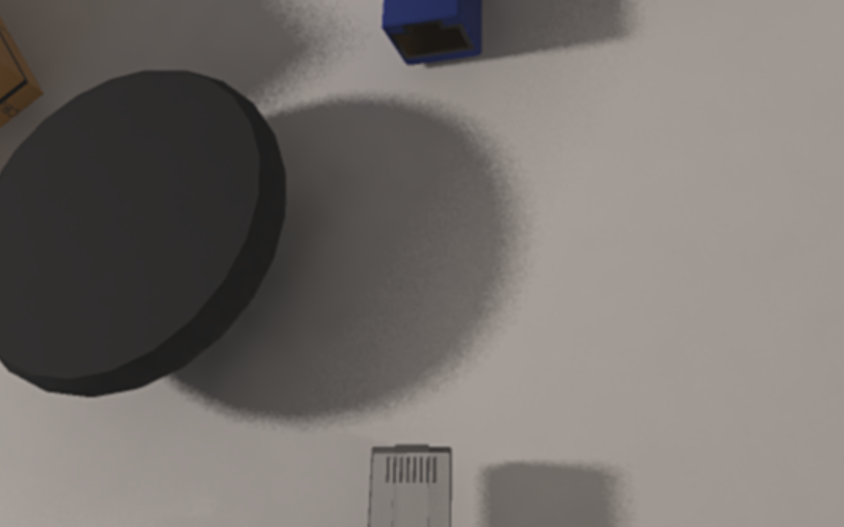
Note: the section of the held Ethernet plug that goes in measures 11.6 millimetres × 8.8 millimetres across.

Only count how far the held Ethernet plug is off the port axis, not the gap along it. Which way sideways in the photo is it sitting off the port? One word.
left

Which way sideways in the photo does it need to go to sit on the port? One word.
right

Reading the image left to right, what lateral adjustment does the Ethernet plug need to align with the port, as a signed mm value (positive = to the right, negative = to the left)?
+1.3 mm
